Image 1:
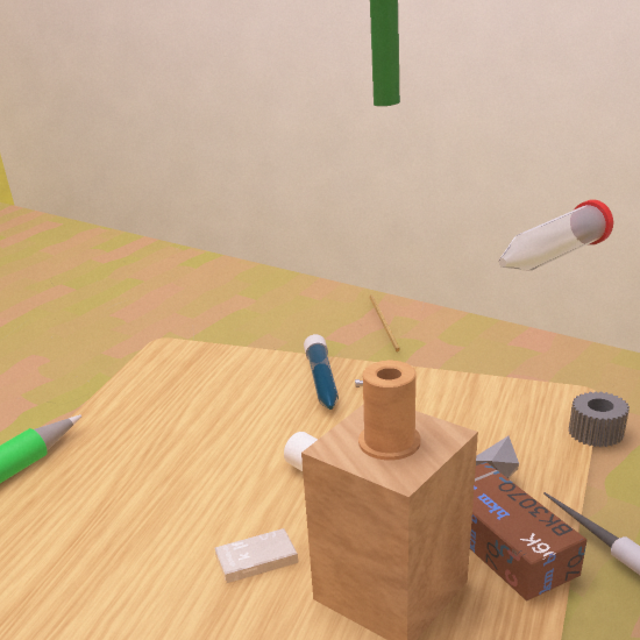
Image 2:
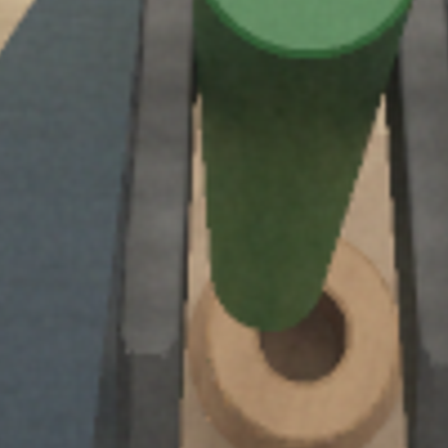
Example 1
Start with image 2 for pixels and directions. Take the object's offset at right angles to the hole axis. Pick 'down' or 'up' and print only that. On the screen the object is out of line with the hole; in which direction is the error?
down
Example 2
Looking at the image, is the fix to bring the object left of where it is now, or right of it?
The fix is to bring it right.
